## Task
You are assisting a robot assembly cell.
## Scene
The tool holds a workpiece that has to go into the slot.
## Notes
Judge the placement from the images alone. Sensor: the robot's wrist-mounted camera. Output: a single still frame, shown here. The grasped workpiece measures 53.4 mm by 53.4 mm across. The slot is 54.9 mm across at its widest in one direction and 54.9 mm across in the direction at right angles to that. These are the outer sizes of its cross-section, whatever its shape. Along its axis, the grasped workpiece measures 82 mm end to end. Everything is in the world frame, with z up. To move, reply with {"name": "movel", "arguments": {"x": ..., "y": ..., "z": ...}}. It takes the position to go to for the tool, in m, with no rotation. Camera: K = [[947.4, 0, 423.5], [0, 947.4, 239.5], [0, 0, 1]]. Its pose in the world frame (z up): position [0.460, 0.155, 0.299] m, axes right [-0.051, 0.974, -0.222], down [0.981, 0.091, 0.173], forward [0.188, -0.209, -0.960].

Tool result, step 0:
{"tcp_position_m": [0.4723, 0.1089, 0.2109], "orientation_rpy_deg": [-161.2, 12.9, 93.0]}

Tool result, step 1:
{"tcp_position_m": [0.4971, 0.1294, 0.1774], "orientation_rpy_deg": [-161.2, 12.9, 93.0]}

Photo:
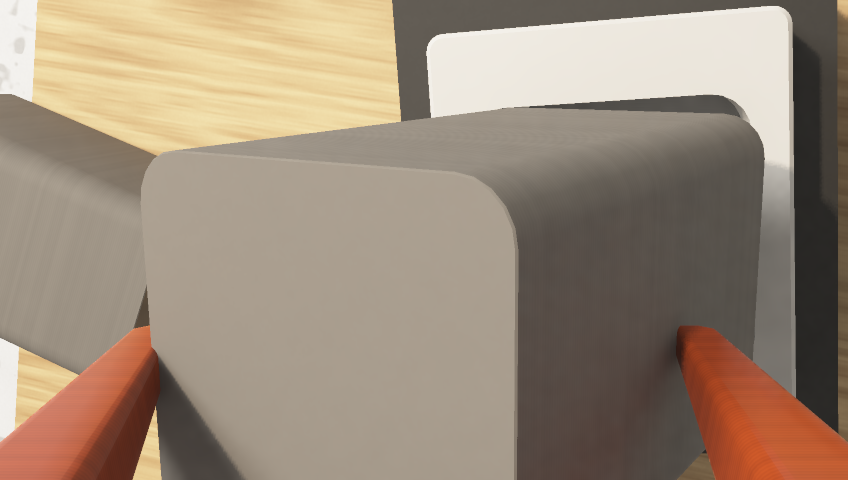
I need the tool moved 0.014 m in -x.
{"name": "movel", "arguments": {"x": 0.4831, "y": 0.1294, "z": 0.1774}}

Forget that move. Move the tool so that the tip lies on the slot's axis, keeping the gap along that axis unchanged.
{"name": "movel", "arguments": {"x": 0.4969, "y": 0.1289, "z": 0.1774}}

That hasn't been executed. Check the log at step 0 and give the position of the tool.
[0.4723, 0.1089, 0.2109]
